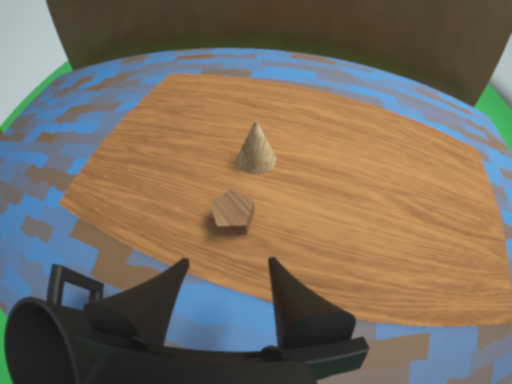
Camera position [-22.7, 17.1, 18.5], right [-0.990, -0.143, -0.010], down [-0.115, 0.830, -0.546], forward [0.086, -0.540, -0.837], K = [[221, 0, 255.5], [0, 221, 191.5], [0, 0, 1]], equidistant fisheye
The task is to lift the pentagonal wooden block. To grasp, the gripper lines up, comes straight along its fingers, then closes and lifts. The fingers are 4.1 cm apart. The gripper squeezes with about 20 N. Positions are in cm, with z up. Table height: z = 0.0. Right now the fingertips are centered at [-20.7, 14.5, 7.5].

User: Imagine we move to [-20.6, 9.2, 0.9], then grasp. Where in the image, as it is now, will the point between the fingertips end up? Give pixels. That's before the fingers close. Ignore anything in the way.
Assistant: [247, 224]

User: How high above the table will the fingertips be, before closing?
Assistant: 0.9 cm

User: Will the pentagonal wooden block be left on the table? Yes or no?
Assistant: Yes

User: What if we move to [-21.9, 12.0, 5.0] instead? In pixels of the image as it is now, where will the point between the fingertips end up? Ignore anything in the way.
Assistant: [258, 239]
